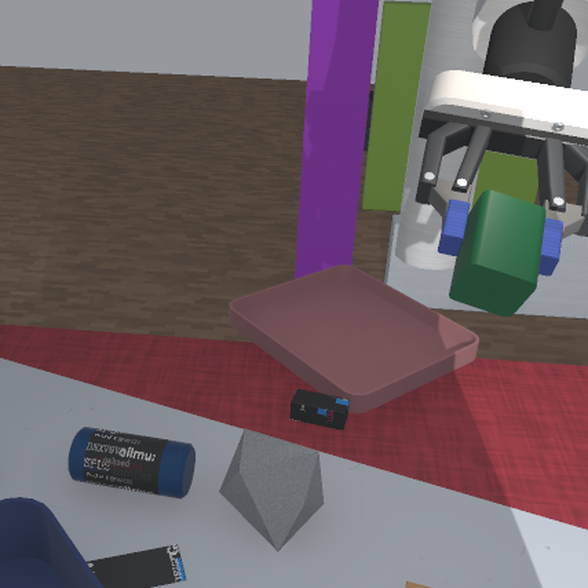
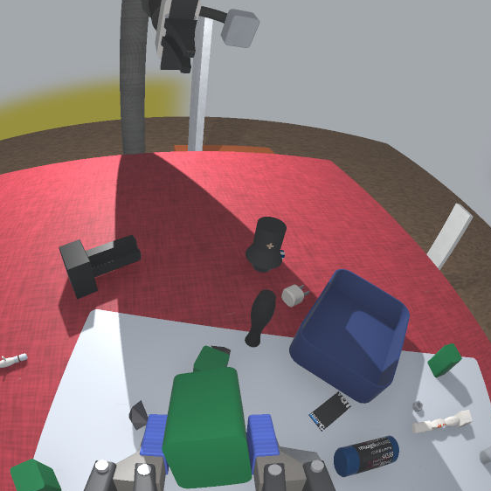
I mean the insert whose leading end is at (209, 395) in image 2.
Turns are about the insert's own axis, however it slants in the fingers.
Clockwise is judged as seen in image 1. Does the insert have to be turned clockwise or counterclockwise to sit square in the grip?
counterclockwise
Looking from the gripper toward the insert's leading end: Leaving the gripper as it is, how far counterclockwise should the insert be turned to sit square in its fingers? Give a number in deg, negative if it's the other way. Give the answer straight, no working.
-10
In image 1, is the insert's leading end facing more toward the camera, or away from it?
toward
